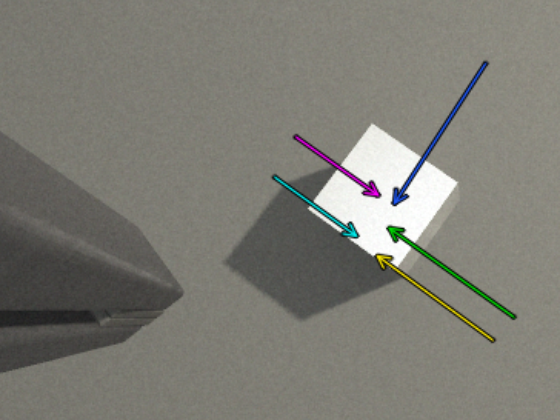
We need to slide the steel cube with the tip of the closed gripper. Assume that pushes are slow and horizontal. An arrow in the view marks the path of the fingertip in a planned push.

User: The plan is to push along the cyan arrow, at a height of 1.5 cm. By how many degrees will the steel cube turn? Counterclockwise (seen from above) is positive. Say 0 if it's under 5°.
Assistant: 40

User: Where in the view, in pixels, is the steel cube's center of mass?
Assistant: (389, 203)

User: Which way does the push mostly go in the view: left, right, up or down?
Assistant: right

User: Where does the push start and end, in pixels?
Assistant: From (274, 177) to (356, 235)
